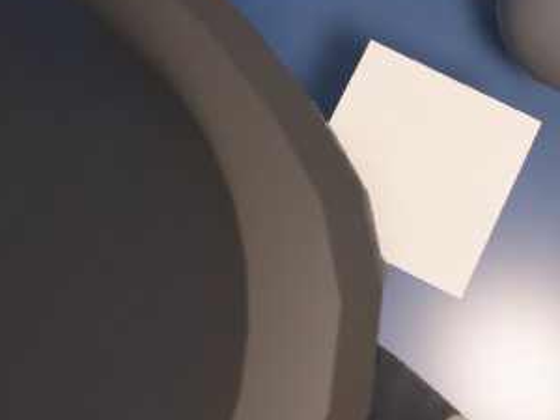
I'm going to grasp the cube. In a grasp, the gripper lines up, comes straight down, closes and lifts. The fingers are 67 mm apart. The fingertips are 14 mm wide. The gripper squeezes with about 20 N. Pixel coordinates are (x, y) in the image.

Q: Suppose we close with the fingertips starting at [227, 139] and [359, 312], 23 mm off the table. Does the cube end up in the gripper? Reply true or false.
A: false
